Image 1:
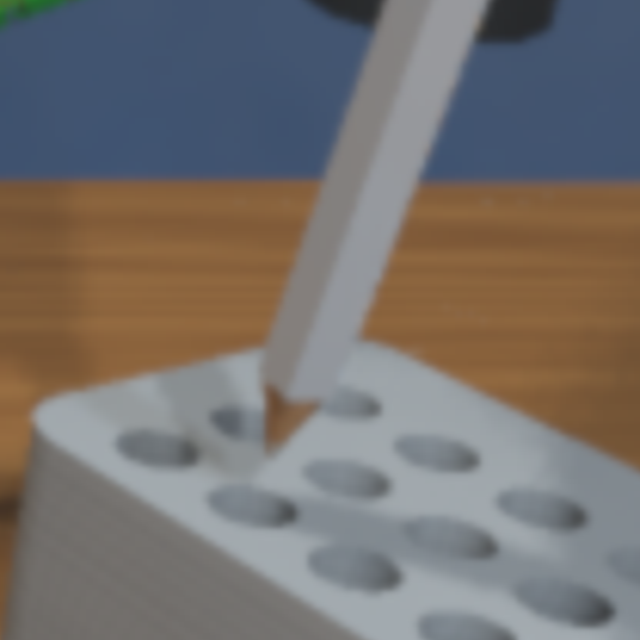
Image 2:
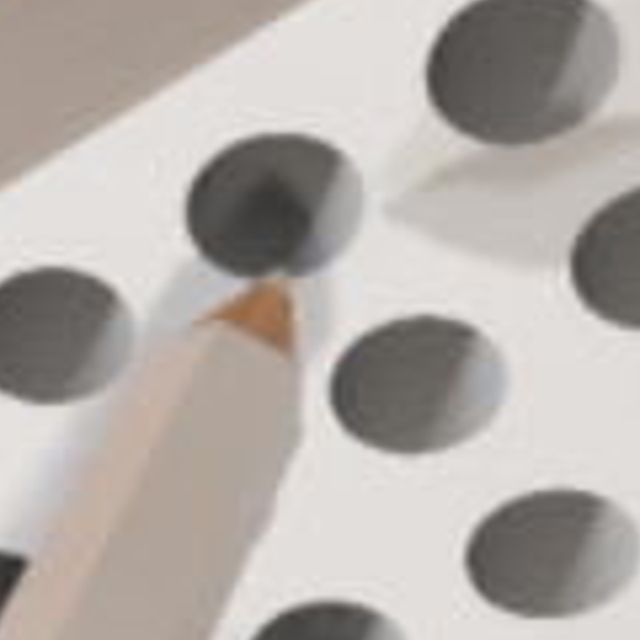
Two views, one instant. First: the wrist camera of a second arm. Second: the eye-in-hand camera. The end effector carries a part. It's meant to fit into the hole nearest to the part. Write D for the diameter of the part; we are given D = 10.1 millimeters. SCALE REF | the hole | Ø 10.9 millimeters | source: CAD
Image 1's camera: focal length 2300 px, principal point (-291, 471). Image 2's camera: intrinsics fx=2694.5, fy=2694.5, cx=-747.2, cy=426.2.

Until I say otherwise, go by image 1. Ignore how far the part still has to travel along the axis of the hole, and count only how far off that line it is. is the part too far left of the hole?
no
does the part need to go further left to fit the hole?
yes
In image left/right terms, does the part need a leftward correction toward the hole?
Yes
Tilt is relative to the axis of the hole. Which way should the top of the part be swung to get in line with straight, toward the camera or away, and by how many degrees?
Away from the camera, 17°
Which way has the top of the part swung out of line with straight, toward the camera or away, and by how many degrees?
Toward the camera, 17°
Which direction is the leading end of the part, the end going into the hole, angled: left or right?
left
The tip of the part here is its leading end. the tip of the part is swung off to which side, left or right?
left
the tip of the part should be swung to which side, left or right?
right
